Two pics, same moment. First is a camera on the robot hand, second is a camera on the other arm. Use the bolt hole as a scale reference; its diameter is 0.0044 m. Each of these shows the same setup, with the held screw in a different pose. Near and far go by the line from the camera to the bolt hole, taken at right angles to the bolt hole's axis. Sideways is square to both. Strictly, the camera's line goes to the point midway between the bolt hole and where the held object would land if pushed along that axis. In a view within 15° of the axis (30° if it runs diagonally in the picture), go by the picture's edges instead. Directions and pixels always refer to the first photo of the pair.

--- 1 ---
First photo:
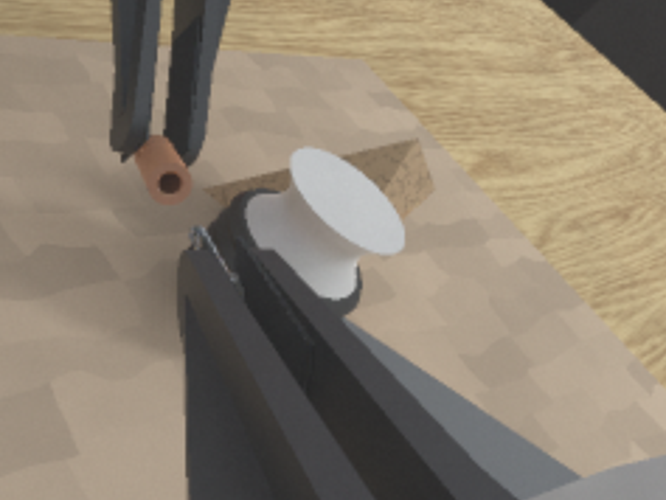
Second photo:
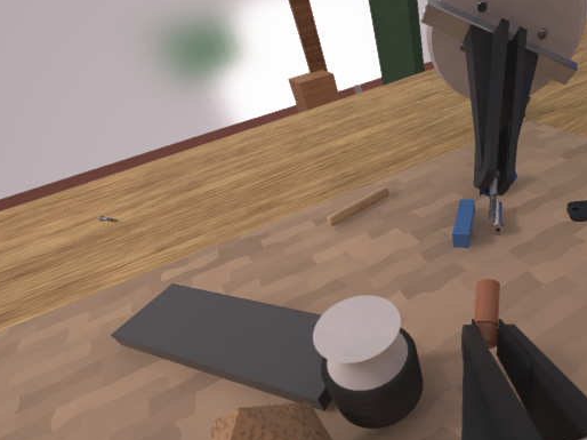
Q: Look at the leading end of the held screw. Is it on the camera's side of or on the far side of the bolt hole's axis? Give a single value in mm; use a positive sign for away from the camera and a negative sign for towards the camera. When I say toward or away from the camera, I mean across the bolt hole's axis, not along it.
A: 0.0
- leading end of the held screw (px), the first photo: [197, 233]
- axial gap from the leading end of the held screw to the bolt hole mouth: 28.1 mm

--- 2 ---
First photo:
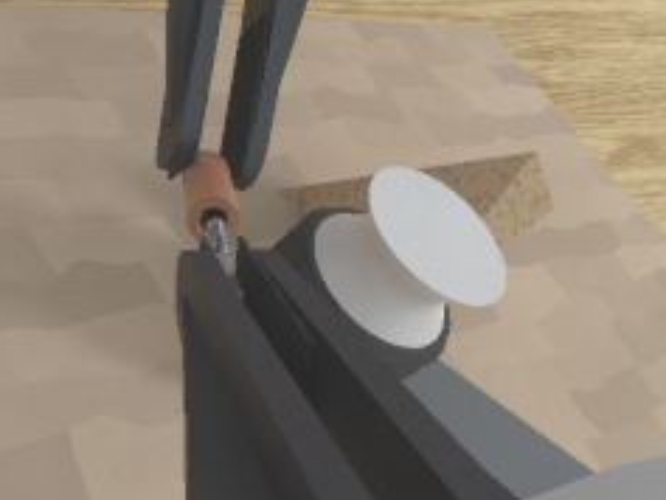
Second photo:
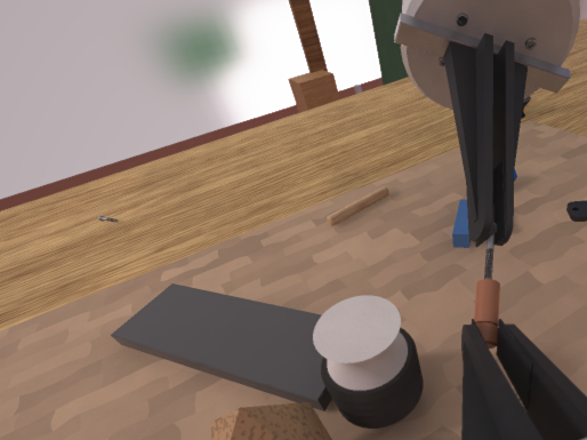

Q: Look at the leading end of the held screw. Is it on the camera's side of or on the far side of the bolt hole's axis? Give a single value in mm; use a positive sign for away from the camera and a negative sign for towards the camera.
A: 0.1

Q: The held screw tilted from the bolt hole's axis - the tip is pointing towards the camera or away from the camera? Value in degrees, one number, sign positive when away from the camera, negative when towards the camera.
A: 0
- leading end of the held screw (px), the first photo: [215, 226]
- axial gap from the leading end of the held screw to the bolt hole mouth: 1.8 mm
